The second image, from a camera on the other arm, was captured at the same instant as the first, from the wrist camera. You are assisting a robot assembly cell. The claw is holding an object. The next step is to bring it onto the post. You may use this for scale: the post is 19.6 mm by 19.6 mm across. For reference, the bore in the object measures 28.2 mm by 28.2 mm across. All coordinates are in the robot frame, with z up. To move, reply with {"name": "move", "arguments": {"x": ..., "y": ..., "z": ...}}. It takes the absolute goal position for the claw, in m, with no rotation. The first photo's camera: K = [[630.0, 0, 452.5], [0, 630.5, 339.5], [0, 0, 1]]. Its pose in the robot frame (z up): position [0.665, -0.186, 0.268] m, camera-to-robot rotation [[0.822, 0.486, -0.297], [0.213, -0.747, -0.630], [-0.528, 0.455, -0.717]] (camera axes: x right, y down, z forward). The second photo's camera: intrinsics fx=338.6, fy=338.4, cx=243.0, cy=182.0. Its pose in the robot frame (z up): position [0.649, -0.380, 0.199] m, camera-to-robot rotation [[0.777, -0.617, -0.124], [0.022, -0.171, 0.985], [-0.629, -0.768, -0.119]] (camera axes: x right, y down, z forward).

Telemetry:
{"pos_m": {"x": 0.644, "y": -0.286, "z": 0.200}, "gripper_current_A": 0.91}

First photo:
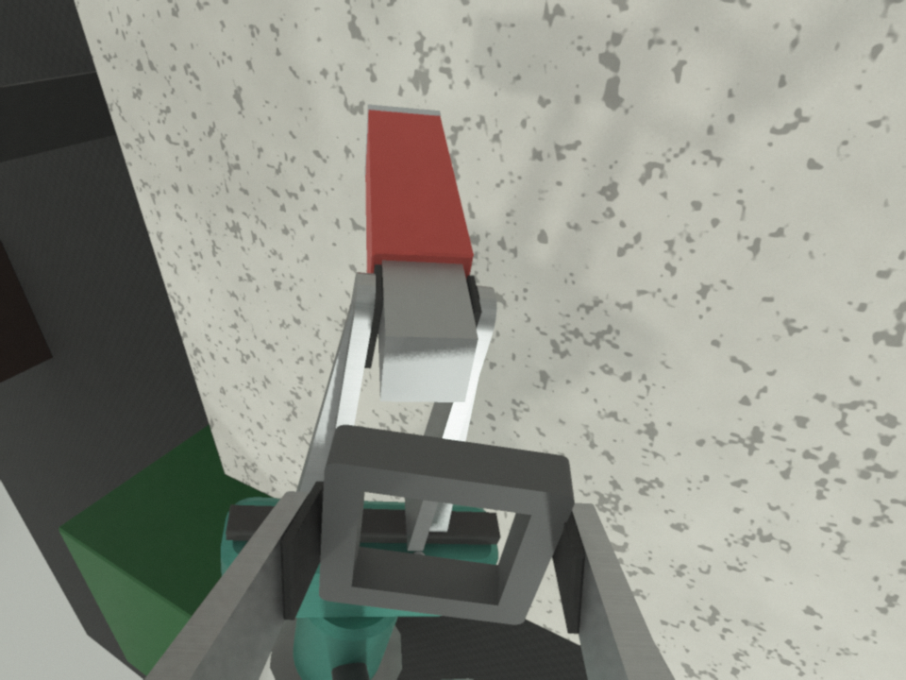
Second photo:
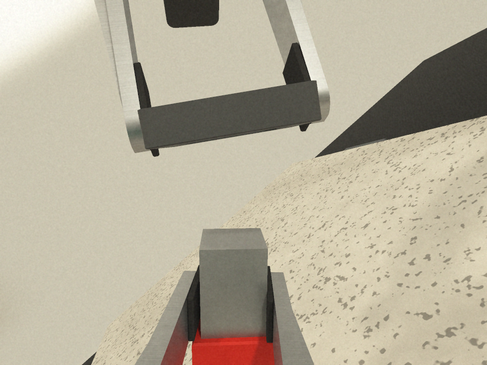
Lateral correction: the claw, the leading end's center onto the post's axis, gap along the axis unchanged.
{"name": "move", "arguments": {"x": 0.643, "y": -0.280, "z": 0.200}}
